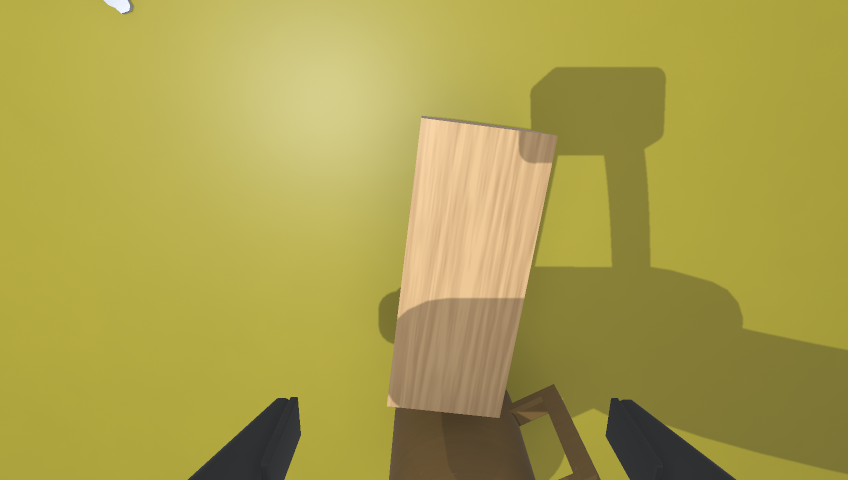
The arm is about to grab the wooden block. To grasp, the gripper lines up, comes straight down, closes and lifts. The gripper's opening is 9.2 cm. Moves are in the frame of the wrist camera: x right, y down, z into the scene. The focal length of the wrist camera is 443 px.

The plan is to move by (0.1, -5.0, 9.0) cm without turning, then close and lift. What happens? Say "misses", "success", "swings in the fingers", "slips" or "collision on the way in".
success

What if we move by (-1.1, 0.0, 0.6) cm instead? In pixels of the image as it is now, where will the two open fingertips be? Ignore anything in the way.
(269, 407) and (563, 408)

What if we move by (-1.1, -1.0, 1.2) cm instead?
(277, 371) and (559, 372)

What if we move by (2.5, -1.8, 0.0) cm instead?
(382, 354) and (690, 355)

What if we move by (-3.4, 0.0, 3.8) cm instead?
(238, 376) and (477, 377)

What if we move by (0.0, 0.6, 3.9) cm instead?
(328, 390) and (565, 391)

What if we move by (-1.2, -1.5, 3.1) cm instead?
(291, 342) and (541, 343)
